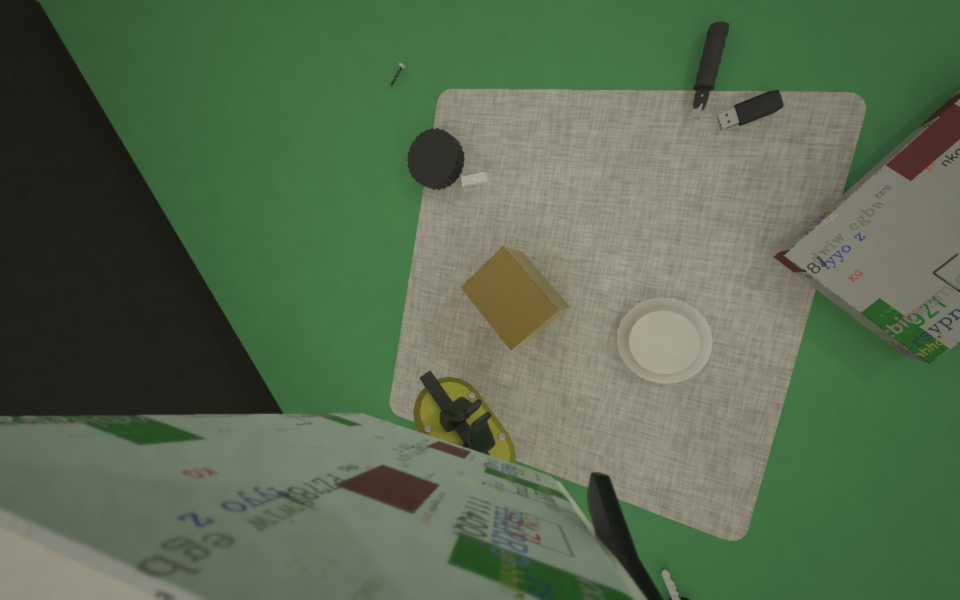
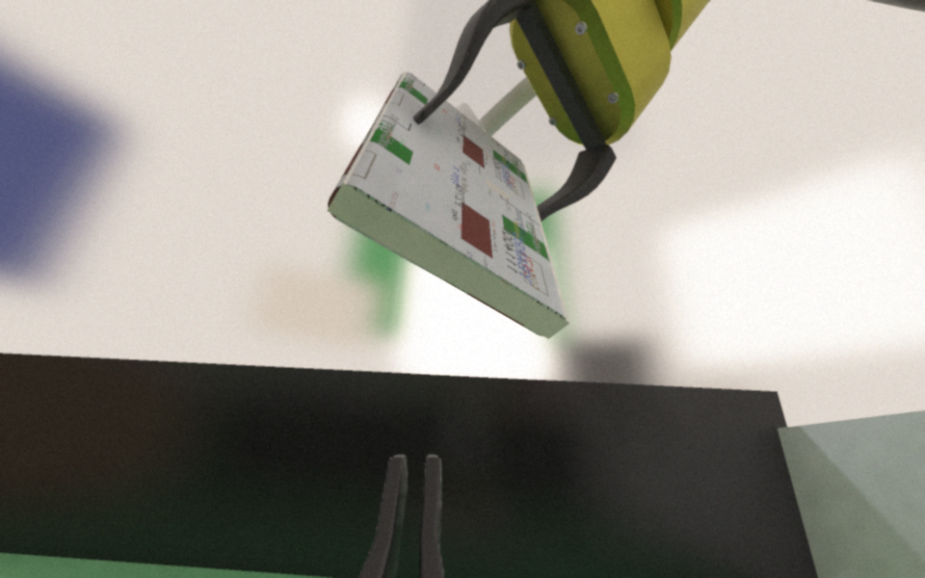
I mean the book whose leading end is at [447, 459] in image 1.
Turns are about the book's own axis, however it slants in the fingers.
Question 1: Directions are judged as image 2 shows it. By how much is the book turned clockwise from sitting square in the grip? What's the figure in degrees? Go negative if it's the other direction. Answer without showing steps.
-17
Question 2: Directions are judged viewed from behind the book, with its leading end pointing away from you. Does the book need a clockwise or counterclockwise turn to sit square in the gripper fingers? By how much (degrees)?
17° counterclockwise
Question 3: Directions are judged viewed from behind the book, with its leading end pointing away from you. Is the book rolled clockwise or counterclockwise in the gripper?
Clockwise
